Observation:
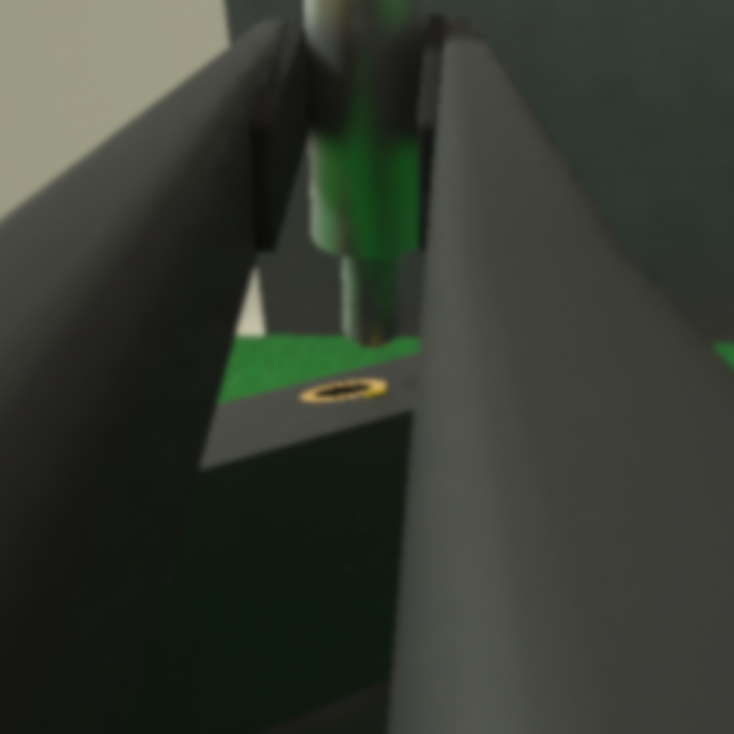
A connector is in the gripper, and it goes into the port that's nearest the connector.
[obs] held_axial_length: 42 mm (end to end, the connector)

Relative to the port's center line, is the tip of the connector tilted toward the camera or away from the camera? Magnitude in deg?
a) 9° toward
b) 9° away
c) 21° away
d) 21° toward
c

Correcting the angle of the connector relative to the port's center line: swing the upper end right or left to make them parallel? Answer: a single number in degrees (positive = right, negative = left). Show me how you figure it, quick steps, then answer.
Tip at [373, 337]
30 mm back along its center line: [367, 38]
If it were straight, that would be at [334, 26]
The difference has a component of 28.3 px right
At about 10.77 px/mm, that's 28.3 / 10.77 = 2.6 mm
Its upper end leans asin(2.6 / 30) = 5° that way, so its tip points left
Final answer: -5

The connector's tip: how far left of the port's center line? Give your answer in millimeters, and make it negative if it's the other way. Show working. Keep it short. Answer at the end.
Tip at [373, 337], port at [343, 390]
Gap along the axis ≈ 4.5 mm
Pushed straight in, it lands at [379, 385]
Its miss has a component of 36.7 px right
Scale that way ≈ 10.56 px/mm
Offset = 36.7 / 10.56 = 3.5 mm
Final answer: -3.5

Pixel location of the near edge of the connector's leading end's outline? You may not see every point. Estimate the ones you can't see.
[374, 348]

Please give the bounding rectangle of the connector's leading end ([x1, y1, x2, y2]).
[353, 328, 393, 348]

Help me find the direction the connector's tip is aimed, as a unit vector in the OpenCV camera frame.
[0.00, 0.96, 0.29]

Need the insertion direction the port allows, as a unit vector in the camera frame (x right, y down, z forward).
[0.13, 0.99, -0.06]

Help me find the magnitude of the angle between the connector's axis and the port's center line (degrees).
21°
